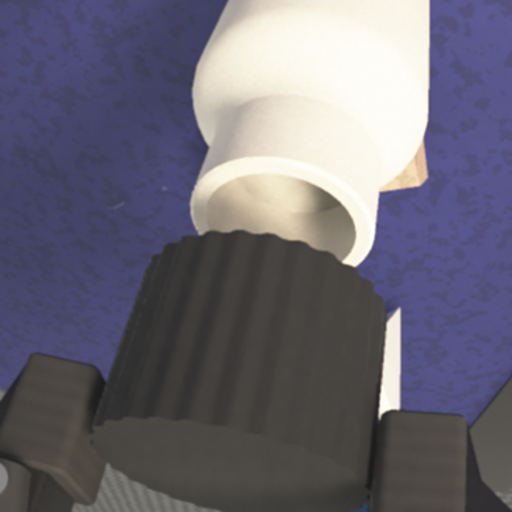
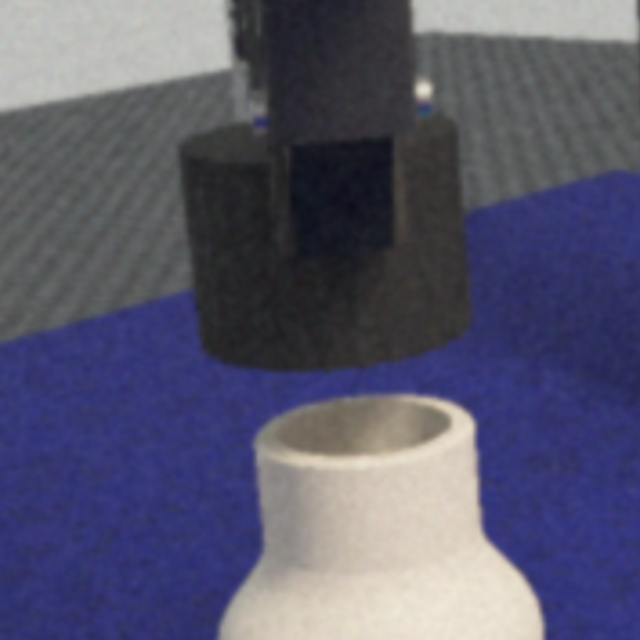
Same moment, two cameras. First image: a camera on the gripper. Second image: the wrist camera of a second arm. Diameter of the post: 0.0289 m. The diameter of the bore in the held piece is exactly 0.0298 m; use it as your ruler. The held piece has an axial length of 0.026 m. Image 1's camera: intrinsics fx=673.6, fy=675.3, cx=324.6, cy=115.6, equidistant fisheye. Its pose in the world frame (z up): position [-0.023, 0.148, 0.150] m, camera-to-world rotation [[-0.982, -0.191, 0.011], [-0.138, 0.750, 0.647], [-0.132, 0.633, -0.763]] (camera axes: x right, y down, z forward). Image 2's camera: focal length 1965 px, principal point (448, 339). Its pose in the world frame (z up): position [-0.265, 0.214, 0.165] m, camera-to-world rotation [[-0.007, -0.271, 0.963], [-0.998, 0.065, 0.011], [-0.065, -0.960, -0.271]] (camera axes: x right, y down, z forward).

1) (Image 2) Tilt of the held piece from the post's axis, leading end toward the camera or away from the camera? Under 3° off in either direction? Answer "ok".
ok
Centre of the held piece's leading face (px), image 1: (263, 309)
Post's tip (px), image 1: (280, 228)
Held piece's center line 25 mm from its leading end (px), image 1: (228, 470)
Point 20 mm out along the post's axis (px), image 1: (254, 338)
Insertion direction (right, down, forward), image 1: [0.13, -0.63, 0.76]
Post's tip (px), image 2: (363, 427)
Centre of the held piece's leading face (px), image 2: (336, 331)
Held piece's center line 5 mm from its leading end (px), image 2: (332, 294)
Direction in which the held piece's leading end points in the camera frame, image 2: [0.08, 0.96, 0.28]
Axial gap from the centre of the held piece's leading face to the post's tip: 13.4 mm
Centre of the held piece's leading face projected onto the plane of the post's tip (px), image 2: (344, 429)
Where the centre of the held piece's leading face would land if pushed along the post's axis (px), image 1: (280, 238)
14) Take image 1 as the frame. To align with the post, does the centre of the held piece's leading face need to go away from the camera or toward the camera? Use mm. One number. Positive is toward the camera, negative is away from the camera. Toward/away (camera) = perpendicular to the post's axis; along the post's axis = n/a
2.5
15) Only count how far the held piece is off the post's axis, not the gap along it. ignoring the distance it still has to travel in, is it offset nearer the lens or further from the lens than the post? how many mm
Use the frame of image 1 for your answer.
further from the lens, 2.5 mm
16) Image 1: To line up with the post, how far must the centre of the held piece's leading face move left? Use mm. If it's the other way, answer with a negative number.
0.4
